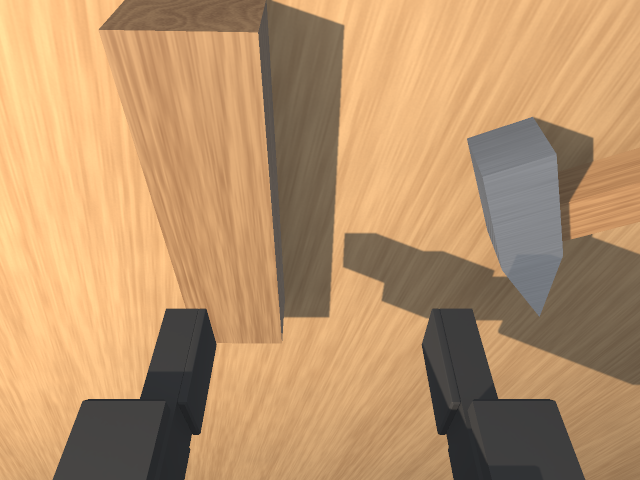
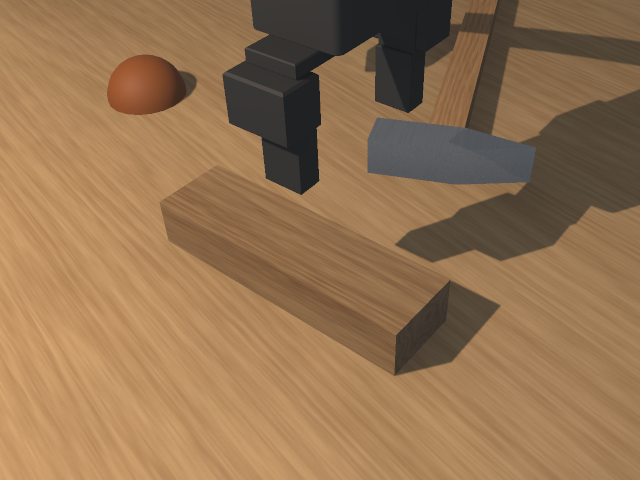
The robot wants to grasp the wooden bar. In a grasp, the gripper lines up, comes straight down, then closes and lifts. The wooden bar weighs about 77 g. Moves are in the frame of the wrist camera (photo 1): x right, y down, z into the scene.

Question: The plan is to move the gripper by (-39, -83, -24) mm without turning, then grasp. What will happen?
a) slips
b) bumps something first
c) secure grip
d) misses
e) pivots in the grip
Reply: c

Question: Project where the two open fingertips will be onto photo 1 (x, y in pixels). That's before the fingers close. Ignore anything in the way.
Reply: (31, 8) and (289, 8)

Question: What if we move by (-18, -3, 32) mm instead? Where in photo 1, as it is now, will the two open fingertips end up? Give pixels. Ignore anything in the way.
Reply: (183, 301) and (356, 301)

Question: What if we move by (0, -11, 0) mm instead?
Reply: (211, 290) and (426, 290)
